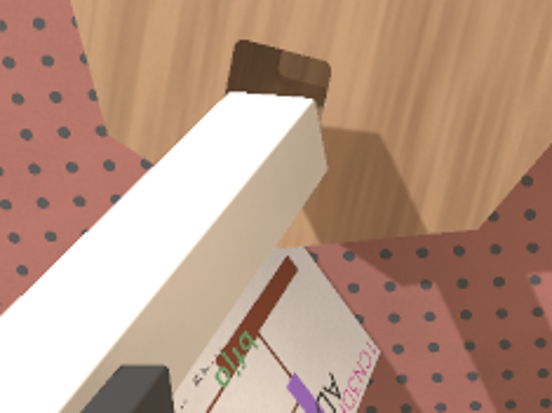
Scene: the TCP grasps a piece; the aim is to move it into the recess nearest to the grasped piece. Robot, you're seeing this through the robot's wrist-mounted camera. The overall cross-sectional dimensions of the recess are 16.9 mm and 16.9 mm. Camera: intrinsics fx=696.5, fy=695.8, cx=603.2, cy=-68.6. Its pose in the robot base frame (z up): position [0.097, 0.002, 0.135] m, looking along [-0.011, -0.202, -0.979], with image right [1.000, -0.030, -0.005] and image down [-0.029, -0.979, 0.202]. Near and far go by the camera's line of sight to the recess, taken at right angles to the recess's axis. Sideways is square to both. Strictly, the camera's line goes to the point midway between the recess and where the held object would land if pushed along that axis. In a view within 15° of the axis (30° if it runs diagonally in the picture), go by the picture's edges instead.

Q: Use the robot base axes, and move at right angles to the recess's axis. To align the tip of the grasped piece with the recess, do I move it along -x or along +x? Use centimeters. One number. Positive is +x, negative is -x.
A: -0.41
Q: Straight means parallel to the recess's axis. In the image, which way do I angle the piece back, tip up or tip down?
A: Tip down
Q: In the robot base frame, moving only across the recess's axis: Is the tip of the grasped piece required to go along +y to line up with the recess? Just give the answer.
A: Yes
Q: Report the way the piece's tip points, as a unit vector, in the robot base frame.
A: [0.12, 0.19, -0.98]
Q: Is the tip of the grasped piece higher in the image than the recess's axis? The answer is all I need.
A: No
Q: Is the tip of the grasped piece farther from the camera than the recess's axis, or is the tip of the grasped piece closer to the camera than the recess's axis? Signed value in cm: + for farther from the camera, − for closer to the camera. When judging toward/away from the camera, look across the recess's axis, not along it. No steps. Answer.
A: -0.12
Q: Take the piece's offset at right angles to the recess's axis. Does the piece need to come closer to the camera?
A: No.
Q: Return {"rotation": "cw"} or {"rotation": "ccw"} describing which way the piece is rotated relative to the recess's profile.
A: {"rotation": "ccw"}
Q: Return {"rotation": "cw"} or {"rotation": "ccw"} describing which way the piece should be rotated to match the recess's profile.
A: {"rotation": "cw"}
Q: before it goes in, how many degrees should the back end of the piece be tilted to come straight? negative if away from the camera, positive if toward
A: +12°
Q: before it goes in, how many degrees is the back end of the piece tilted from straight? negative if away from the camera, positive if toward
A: -12°
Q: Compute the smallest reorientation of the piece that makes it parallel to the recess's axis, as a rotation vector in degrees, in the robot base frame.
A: [-11, 7, 0]
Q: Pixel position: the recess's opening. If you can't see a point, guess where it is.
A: (275, 94)
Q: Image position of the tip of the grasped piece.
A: (280, 130)
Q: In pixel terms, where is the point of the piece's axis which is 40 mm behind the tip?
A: (82, 367)
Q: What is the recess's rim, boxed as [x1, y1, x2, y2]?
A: [219, 37, 333, 150]
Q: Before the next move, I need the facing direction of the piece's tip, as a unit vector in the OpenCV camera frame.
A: [0.11, -0.38, 0.92]
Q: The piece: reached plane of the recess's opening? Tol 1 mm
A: No
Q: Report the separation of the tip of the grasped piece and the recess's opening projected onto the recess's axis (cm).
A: 0.79 cm
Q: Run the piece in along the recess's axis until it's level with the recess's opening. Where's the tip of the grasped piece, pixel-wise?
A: (301, 108)
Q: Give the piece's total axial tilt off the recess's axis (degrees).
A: 13 deg
